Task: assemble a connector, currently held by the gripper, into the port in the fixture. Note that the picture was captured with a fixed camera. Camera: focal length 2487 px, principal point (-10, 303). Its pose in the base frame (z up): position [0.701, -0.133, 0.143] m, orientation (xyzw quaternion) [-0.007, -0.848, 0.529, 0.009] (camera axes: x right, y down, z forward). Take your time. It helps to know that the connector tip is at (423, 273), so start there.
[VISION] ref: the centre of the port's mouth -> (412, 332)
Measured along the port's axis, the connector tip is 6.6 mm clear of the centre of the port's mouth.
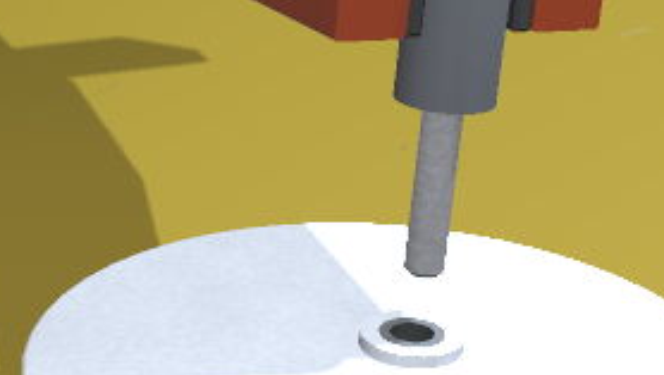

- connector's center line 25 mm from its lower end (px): (452, 29)
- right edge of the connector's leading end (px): (437, 275)
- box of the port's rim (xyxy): [389, 322, 434, 342]
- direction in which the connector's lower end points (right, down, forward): [-0.05, 0.93, 0.36]
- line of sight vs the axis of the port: 64°
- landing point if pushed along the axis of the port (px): (417, 332)
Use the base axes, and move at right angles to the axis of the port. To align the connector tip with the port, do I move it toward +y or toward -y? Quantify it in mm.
0 mm
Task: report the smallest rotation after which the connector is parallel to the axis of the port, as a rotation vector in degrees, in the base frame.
[-5, 3, 0]
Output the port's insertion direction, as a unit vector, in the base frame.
[0.00, 0.00, -1.00]
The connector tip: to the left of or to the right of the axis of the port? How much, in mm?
right, 1 mm
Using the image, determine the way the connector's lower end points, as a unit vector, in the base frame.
[0.04, 0.08, -1.00]
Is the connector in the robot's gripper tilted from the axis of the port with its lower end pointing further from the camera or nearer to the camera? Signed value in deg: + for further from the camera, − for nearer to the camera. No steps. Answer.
-5
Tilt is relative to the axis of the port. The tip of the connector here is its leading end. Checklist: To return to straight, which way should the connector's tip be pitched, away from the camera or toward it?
The tip should be pitched 5° away from the camera.
